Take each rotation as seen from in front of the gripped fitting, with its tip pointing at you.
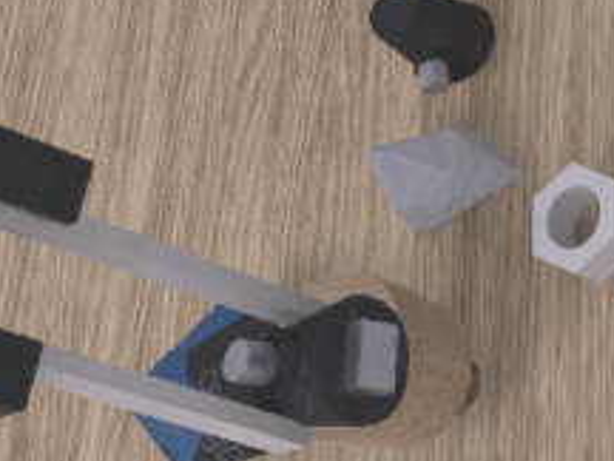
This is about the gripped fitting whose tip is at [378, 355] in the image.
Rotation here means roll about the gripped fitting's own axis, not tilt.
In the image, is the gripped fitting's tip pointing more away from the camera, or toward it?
Toward
